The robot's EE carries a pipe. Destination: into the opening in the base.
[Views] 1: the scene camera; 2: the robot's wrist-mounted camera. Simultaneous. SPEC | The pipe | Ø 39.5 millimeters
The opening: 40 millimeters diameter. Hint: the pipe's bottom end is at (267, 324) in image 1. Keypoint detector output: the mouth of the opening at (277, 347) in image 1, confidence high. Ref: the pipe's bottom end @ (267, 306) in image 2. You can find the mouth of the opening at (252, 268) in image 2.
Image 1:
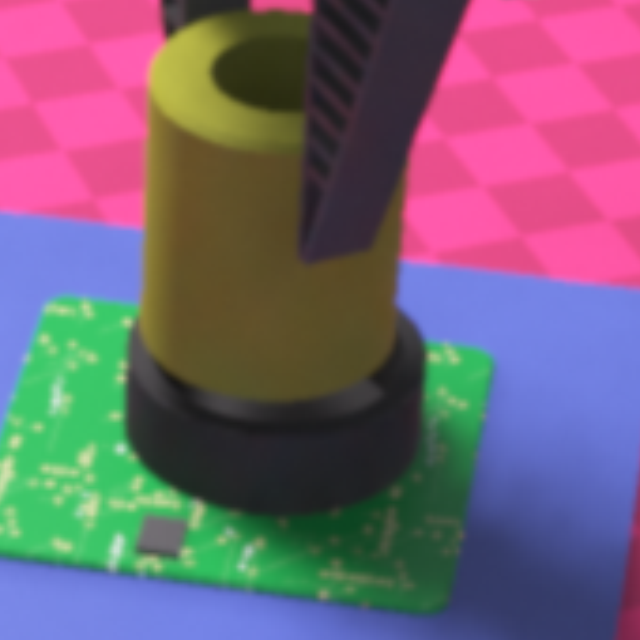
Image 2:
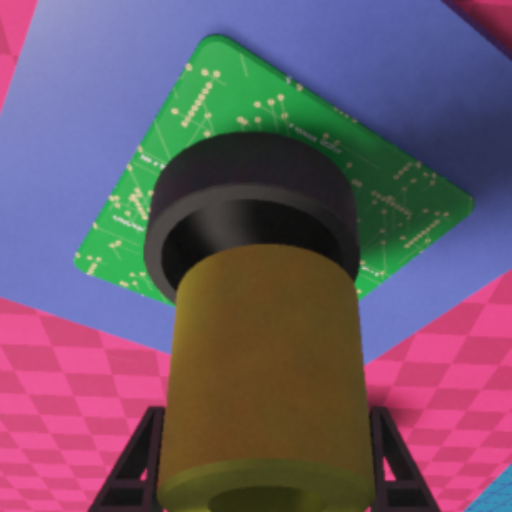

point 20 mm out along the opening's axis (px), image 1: (284, 240)
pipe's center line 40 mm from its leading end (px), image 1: (280, 103)
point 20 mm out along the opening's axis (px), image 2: (250, 344)
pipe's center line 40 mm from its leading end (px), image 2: (267, 480)
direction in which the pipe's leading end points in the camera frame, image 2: [-0.01, -0.86, 0.51]
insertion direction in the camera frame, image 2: [0.00, -0.86, 0.52]
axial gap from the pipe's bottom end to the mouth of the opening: 7.5 mm
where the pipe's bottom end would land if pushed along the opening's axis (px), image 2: (268, 279)
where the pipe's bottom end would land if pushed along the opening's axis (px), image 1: (264, 364)
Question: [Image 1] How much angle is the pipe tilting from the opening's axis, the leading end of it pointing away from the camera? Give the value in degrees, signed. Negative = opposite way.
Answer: 1
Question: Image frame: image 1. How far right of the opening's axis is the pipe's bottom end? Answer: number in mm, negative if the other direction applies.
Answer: -1.8
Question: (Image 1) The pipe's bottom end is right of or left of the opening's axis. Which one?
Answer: left
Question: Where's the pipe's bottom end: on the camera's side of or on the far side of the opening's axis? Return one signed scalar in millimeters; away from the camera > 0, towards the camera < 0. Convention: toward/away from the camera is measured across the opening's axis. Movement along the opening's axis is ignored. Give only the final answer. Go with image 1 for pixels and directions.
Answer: -4.8
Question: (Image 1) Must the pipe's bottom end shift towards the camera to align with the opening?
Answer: no
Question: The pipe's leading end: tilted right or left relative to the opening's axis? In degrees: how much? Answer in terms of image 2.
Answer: left, 1 deg
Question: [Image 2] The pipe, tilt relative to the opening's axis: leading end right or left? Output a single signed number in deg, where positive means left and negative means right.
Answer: 1
